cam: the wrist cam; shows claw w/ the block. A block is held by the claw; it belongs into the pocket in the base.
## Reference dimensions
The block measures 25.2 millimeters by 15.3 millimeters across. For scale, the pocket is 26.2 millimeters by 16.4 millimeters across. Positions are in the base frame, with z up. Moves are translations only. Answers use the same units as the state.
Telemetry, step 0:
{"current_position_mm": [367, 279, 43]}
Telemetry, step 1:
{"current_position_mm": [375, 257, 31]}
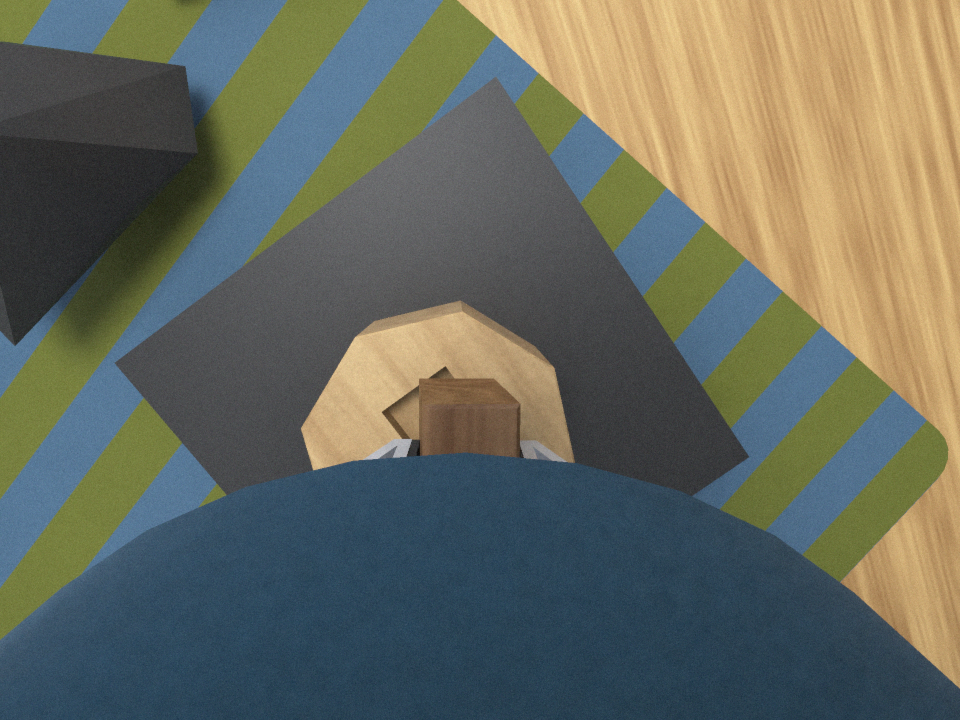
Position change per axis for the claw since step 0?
[8, -22, -12]
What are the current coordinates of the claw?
[375, 257, 31]
